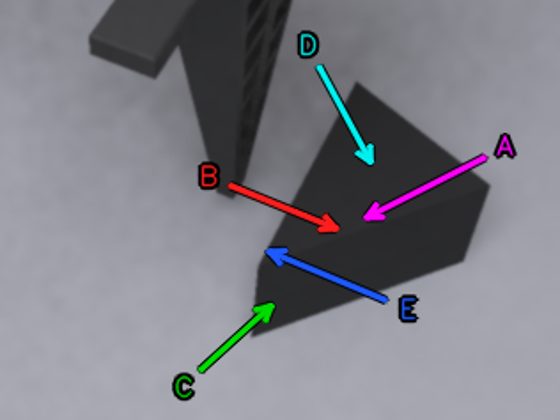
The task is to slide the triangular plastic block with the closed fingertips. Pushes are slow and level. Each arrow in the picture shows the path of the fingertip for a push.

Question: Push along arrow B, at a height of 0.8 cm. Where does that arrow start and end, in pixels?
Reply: From [230, 185] to [335, 228]

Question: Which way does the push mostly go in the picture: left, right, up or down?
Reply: right

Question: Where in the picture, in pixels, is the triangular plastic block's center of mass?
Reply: [361, 214]

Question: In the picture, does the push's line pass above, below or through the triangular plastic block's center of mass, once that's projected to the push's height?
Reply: Through it

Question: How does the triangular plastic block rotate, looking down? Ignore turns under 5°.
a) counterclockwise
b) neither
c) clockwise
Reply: b
